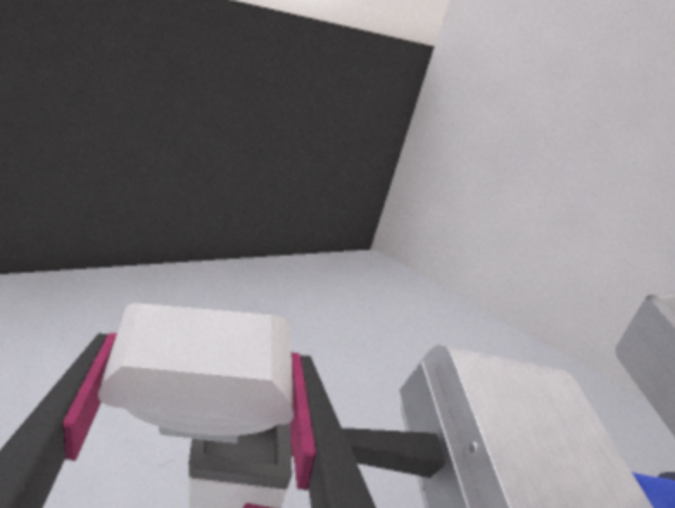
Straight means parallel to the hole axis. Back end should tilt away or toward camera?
away
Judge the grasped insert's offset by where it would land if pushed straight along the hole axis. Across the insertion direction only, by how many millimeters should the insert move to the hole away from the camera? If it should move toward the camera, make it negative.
+4.5 mm
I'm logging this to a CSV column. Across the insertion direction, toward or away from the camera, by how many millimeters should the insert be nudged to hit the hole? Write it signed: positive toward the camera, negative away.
-4.5
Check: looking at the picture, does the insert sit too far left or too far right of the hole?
Too far left
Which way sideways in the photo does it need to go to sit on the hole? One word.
right
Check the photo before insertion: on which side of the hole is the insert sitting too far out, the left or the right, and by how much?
The left, 13.4 mm
